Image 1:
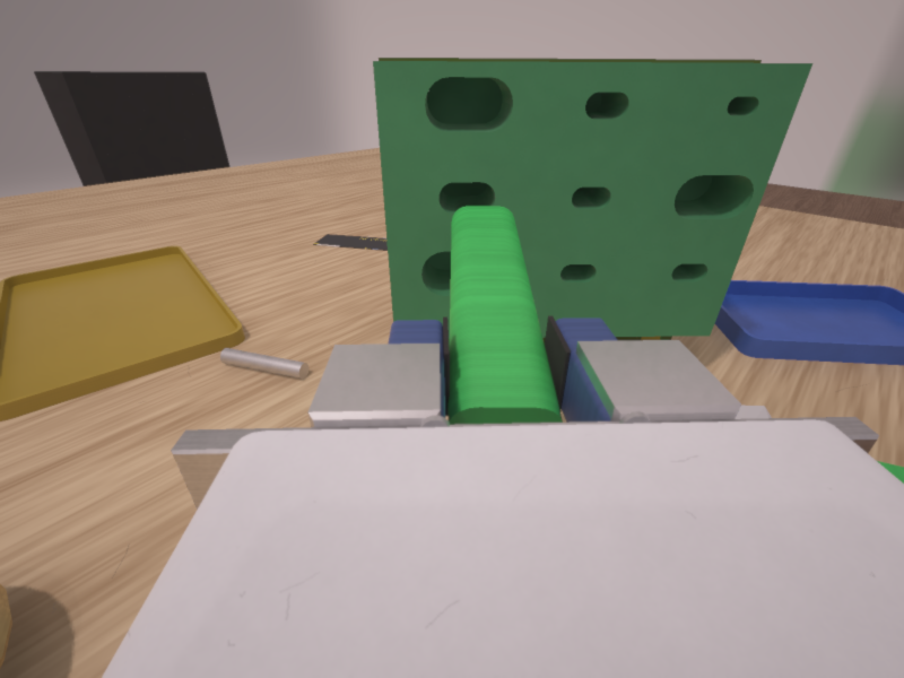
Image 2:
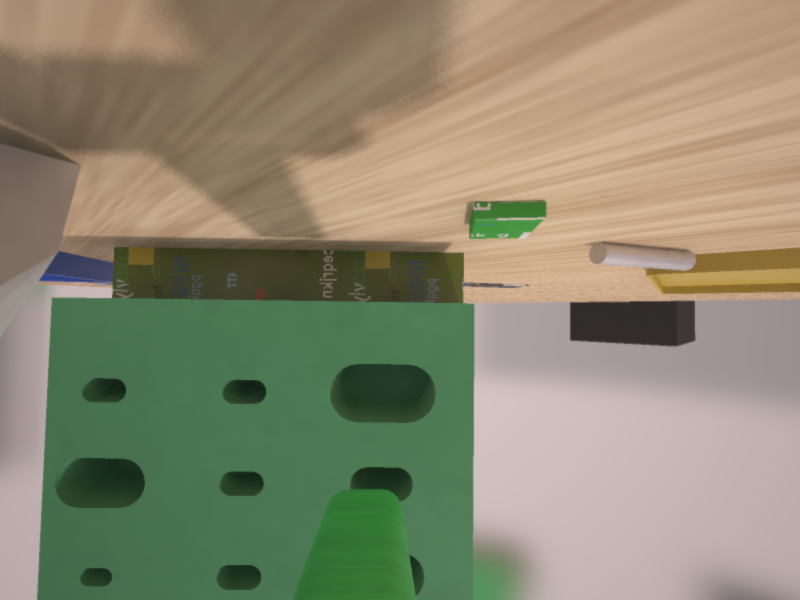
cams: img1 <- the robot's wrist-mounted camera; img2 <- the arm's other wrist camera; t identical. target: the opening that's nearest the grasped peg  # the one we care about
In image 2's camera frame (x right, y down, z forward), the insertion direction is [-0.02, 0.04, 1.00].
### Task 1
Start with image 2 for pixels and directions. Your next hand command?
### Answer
Tilt the grasped peg's tail end 9 degrees farther from the camera, pivoting on its tip. Shift the grasped peg 5.7 mm right and 2.8 mm farther from the camera. Then slide it straight in.
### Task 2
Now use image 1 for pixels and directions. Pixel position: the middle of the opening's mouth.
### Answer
(467, 198)
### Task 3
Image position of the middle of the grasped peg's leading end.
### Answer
(483, 222)
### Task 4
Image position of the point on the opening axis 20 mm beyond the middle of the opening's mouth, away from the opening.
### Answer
(469, 209)
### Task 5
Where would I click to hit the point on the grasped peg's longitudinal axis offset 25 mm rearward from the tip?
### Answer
(486, 250)
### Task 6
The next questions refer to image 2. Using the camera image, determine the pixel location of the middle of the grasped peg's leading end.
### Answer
(364, 511)
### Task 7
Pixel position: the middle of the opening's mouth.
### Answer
(381, 484)
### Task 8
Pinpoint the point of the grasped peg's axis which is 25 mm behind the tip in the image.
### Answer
(361, 541)
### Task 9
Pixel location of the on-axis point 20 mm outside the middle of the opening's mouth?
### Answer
(379, 507)
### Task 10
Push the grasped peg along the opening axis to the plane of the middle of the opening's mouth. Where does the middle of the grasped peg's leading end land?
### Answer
(369, 477)
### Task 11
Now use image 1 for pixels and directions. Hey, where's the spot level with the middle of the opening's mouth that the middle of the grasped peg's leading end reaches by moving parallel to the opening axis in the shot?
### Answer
(477, 205)
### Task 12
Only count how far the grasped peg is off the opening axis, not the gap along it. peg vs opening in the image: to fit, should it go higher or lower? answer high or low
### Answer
high
